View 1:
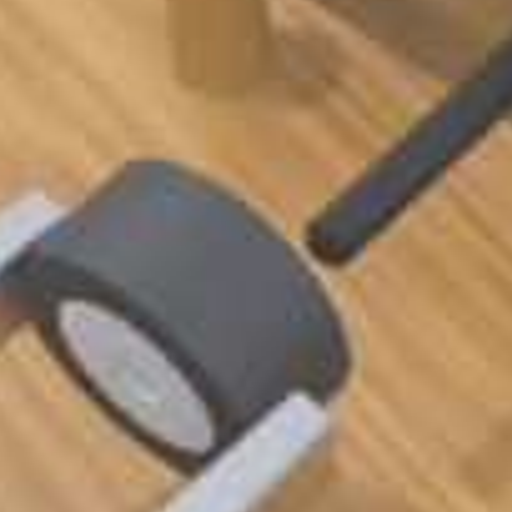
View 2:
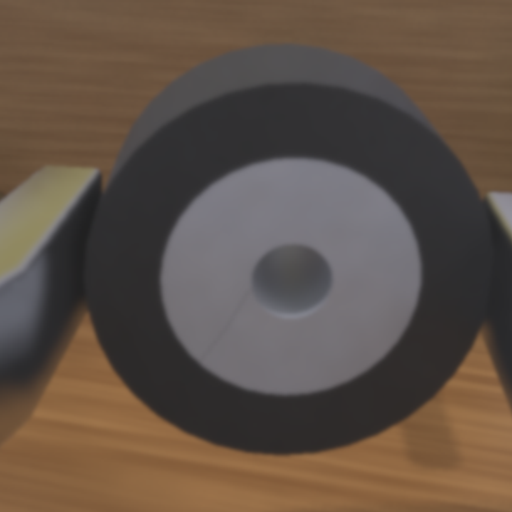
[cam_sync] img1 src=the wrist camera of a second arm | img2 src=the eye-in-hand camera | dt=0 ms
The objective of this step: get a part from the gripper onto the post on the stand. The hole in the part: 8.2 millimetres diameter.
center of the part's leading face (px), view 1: (233, 278)
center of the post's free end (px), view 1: (317, 253)
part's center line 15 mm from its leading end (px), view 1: (159, 354)
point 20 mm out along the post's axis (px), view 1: (215, 348)
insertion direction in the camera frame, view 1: [0.65, -0.68, 0.33]
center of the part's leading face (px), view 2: (281, 208)
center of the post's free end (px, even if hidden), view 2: (325, 181)
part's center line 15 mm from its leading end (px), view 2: (289, 261)
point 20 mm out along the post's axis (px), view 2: (335, 241)
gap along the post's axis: 10 mm
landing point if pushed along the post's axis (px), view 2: (280, 180)
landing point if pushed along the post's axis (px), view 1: (284, 231)
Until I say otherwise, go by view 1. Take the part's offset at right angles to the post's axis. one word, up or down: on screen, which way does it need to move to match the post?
down
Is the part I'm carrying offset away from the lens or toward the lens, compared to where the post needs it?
It's offset away from the lens.
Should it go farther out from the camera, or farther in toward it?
Farther in toward the camera, 3 mm.
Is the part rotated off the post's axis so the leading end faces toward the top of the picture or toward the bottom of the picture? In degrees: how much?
up, 3°
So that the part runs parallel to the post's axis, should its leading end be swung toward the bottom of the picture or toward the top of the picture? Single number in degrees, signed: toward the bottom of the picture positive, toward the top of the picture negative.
3
